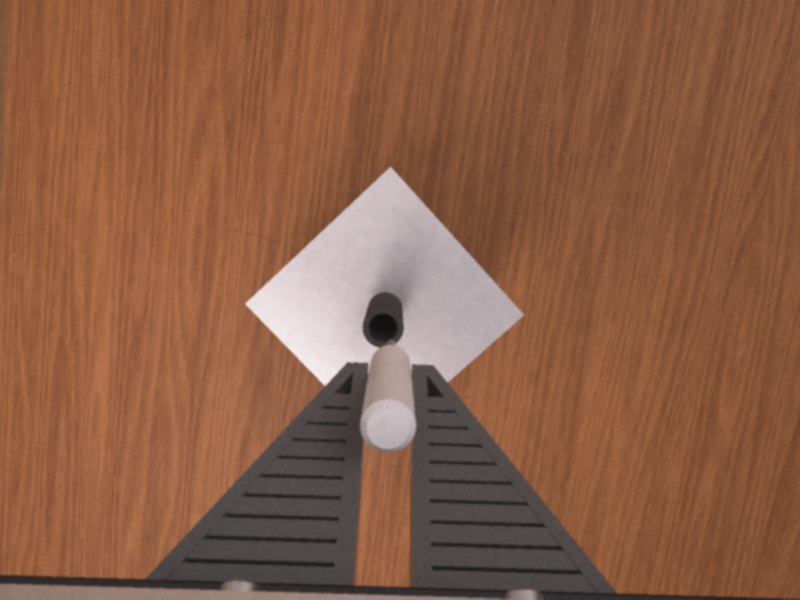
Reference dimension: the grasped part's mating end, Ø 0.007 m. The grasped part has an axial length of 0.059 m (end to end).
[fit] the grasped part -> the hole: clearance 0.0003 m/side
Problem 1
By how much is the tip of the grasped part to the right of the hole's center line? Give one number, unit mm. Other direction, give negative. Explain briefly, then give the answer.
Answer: Leading end at (391, 342), hole at (383, 327)
Gap along the axis ≈ 6.9 mm
Pushed straight in, it lands at (391, 336)
Its miss has a component of 8.2 px right
Scale that way ≈ 3.81 px/mm
Offset = 8.2 / 3.81 = 2.2 mm
=> 2.2

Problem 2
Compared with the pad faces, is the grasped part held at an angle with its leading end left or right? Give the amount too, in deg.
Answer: 0°

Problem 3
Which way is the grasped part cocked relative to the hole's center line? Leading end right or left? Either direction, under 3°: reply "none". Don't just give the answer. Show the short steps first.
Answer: Leading end at (391, 342)
50 mm back along its center line: (388, 408)
If it were straight, that would be at (388, 408)
The difference has a component of 0.0 px left
At about 5.99 px/mm, that's 0.0 / 5.99 = 0.0 mm
Its rear end leans asin(0.0 / 50) = 0° that way
=> none

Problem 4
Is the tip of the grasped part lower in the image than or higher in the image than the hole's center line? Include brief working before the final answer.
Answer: Leading end at (391, 342), hole at (383, 327)
Gap along the axis ≈ 6.9 mm
Pushed straight in, it lands at (391, 336)
Its miss has a component of 8.4 px toward the bottom of the picture
Scale that way ≈ 3.73 px/mm
Offset = 8.4 / 3.73 = 2.3 mm
=> lower
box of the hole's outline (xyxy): [368, 313, 397, 342]
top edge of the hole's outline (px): (383, 313)
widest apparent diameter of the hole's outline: 29 px
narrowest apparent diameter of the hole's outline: 29 px
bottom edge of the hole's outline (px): (383, 342)
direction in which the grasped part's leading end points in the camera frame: [-0.01, -0.15, 0.99]
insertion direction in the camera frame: [-0.01, -0.15, 0.99]
